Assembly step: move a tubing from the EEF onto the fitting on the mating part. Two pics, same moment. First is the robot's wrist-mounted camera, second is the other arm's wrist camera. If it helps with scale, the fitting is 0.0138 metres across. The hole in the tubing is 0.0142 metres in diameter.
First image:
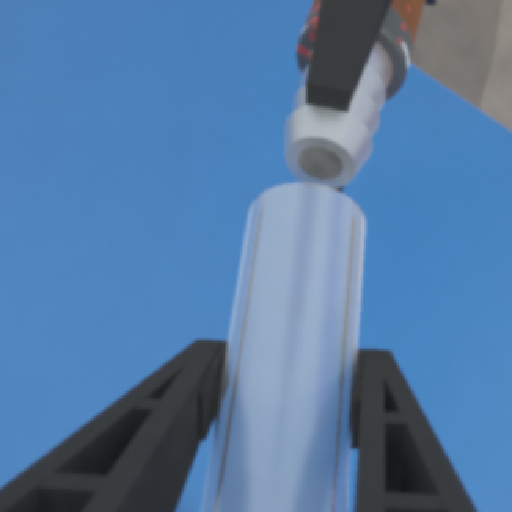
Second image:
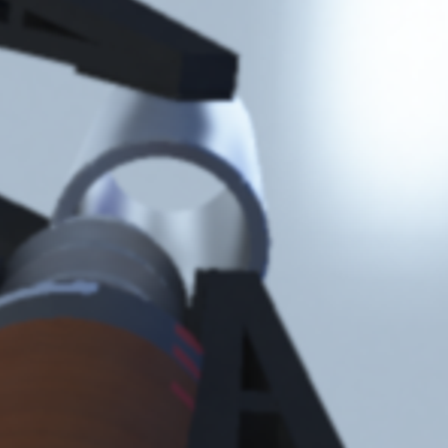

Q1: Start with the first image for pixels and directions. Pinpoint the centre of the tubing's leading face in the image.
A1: (307, 221)

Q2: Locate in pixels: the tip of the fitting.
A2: (320, 163)

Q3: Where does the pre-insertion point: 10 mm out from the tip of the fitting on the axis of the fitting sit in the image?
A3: (305, 212)

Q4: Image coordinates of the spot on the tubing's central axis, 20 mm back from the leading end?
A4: (294, 332)

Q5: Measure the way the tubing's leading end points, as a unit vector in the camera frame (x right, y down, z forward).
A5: [0.05, -0.81, 0.58]

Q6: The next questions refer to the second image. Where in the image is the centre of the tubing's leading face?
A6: (159, 247)

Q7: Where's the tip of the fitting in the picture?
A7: (97, 282)

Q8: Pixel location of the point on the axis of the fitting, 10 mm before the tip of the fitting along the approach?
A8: (105, 237)

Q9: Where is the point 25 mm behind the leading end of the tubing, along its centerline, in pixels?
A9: (166, 190)

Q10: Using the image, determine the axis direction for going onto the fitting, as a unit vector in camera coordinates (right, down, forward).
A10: [-0.01, 0.32, -0.95]

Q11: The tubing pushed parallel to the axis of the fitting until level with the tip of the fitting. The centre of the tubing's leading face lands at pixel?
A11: (155, 284)

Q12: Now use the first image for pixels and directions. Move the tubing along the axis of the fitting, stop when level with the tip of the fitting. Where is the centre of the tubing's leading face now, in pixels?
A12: (318, 183)

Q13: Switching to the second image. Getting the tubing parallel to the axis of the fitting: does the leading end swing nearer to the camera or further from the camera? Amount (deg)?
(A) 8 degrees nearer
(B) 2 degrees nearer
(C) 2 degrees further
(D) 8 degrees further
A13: D

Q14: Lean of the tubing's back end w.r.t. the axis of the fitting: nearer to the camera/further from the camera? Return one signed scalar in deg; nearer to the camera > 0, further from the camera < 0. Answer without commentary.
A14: -8
